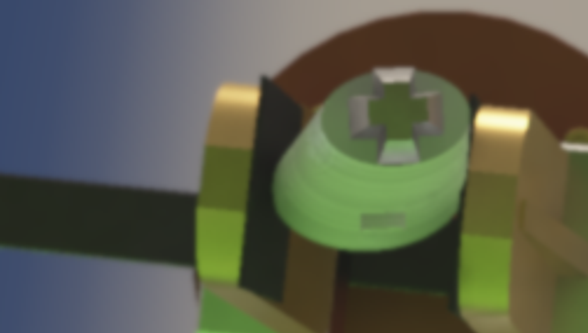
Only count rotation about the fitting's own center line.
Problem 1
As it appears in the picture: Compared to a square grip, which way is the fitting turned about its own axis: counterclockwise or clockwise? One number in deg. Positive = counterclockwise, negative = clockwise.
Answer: +9
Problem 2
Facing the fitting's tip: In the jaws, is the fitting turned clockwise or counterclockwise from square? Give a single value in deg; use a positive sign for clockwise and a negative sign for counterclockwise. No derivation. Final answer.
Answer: -9
